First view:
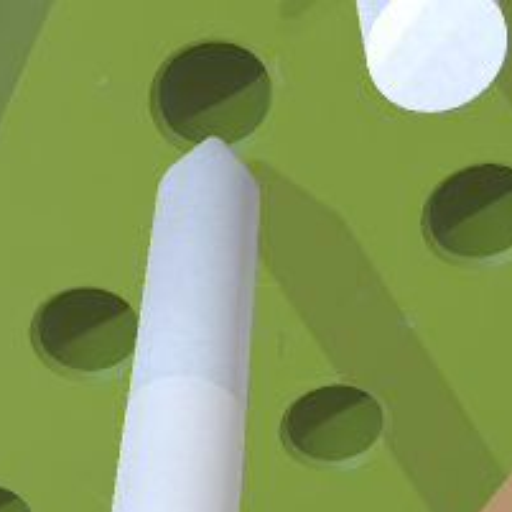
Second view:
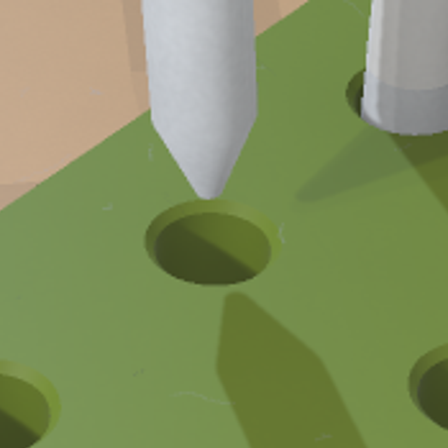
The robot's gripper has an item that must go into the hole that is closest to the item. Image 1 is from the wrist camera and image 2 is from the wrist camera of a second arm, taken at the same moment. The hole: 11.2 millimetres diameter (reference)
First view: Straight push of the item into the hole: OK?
No. Swing the item's rear end 5° right, pivoting on its leading end. Move the item 1 mm to the near side. Then push it straight in.
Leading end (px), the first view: [213, 147]
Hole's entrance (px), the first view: [215, 99]
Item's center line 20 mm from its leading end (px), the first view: [200, 273]
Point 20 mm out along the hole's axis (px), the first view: [221, 213]
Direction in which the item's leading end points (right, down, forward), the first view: [0.08, -0.73, 0.68]
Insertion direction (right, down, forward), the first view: [0.00, -0.72, 0.70]
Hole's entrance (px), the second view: [213, 241]
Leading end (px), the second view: [209, 191]
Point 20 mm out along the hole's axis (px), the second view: [221, 58]
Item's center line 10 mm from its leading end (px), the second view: [203, 99]
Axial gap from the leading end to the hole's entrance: 7 mm
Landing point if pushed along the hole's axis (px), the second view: [206, 249]
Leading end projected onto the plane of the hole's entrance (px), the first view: [212, 112]
